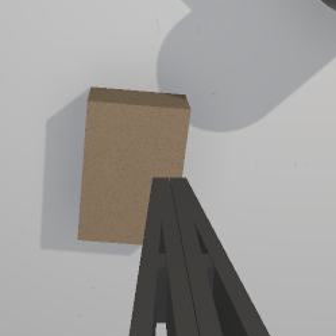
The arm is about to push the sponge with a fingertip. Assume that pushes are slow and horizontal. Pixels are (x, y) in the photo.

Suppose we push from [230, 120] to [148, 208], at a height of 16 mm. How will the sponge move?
It slides, and turns clockwise by about 20° (seen from above).
